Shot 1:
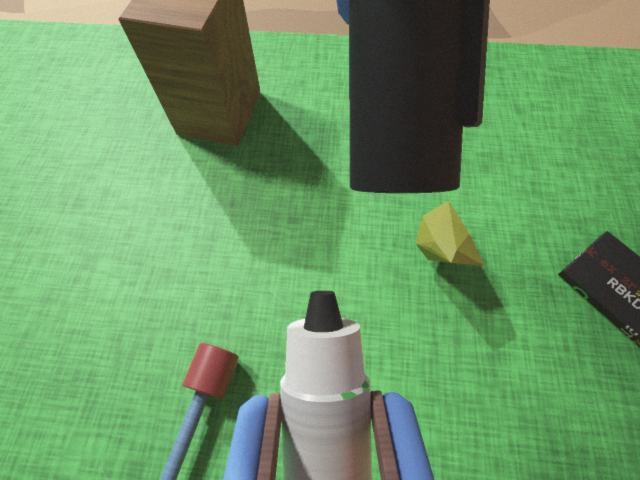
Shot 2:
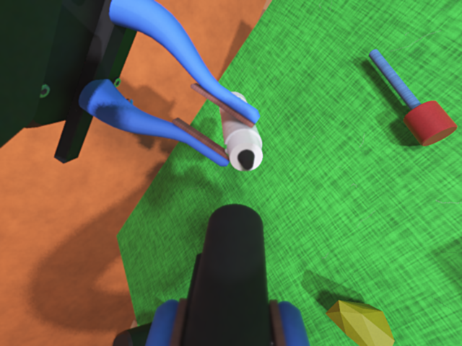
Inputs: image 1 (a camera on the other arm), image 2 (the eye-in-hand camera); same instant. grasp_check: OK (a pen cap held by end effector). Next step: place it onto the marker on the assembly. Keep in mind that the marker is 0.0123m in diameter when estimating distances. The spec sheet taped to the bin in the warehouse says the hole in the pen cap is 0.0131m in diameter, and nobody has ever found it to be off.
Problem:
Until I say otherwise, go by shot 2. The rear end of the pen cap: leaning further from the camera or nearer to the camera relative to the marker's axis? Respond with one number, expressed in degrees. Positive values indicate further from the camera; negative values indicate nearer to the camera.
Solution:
-5
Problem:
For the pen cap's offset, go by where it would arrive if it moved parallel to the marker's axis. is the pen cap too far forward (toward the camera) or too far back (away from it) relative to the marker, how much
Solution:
too far back, 10.6 mm
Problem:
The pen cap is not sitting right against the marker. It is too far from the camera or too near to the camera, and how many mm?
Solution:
Too far from the camera, by 10.6 mm.
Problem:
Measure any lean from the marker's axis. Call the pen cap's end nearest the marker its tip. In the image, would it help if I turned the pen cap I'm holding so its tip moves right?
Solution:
No
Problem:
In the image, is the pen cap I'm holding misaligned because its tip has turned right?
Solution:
Yes
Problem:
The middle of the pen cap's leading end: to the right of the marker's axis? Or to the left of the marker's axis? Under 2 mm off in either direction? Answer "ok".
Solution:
left
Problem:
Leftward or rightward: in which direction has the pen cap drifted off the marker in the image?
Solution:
Leftward
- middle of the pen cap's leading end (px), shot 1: (403, 188)
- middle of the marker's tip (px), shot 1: (322, 292)
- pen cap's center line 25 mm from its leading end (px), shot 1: (407, 10)
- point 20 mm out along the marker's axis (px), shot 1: (318, 160)
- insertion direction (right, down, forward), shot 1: [0.03, 1.00, 0.05]
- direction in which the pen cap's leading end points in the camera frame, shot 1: [0.02, 0.98, 0.20]
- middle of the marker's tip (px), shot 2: (248, 165)
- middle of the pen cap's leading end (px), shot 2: (235, 226)
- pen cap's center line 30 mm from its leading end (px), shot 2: (229, 320)
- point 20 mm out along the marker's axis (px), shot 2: (257, 203)
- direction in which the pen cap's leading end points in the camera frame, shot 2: [0.07, -0.46, 0.89]
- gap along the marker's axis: 15.5 mm
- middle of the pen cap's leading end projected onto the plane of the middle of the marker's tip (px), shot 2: (231, 195)
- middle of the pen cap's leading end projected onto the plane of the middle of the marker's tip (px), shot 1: (404, 288)
